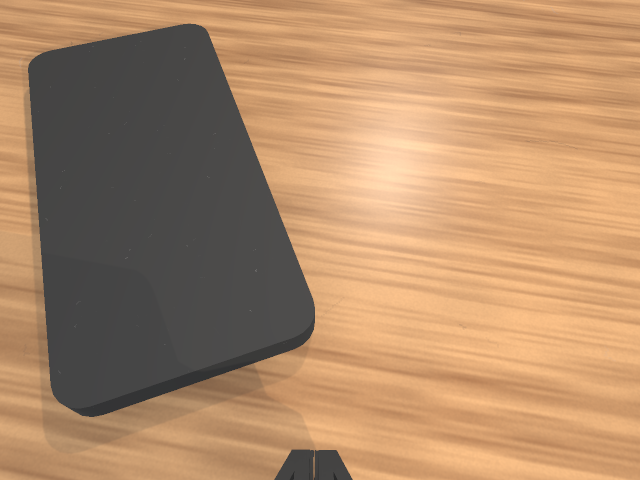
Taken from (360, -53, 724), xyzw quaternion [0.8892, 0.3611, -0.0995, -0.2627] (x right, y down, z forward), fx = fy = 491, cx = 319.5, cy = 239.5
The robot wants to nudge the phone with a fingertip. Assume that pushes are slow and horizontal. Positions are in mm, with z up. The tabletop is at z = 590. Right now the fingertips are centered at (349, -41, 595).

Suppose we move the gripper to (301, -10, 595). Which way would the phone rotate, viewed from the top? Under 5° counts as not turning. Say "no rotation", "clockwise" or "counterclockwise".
counterclockwise

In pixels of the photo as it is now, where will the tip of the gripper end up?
(271, 270)

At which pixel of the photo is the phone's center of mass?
(151, 174)
